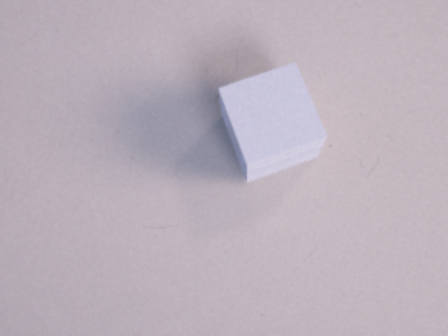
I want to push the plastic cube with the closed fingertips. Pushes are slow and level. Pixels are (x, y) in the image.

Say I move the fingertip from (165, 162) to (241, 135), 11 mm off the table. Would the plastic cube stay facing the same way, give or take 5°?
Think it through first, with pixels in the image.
In the image, it goes mostly right.
The center of mass is at (270, 124).
The push's line passes through the center of mass.
Pushing right, through the center of mass, slides it with almost no turn.
Answer: Yes.
